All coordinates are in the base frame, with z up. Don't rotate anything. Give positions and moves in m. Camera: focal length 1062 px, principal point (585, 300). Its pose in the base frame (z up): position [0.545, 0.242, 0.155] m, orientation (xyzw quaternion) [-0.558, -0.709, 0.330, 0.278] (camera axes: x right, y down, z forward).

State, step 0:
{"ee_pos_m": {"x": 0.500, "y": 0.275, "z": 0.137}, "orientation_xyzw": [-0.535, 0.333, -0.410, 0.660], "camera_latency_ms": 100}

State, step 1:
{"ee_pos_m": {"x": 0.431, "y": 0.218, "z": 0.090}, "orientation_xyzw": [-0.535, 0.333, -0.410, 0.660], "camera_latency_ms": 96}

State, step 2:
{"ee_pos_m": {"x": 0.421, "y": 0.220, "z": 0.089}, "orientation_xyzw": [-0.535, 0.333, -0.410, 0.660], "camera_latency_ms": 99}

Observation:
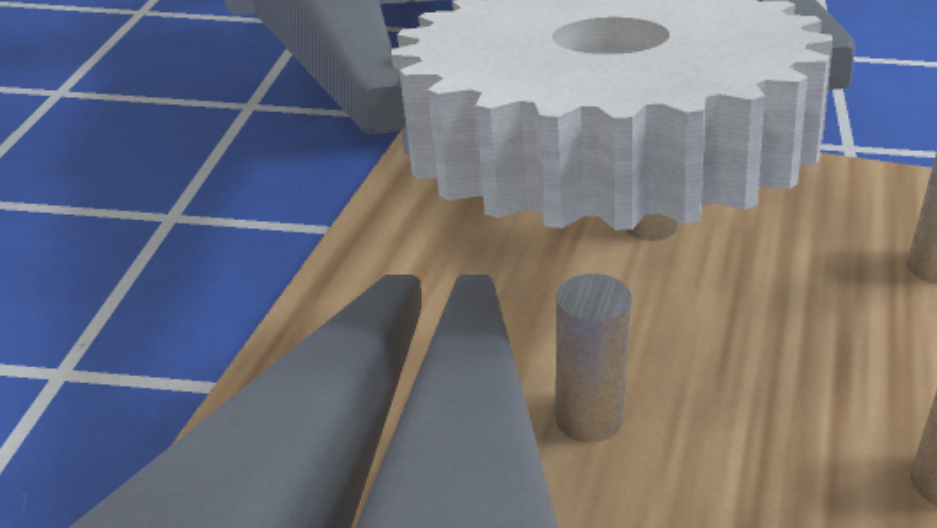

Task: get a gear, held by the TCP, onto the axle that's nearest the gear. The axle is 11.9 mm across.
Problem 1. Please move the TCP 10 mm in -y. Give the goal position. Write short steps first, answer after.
Now at {"x": 0.421, "y": 0.220, "z": 0.089}
Move by {"x": 0.000, "y": -0.010, "z": 0.000}
x: 0.421 + 0.000 = 0.421
y: 0.220 - 0.010 = 0.210
z: 0.089 + 0.000 = 0.089
Final answer: {"x": 0.421, "y": 0.210, "z": 0.089}
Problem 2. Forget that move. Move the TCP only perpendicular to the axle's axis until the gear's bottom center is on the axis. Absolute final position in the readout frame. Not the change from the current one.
{"x": 0.419, "y": 0.218, "z": 0.089}
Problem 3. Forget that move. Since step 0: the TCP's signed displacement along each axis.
{"x": -0.079, "y": -0.055, "z": -0.048}
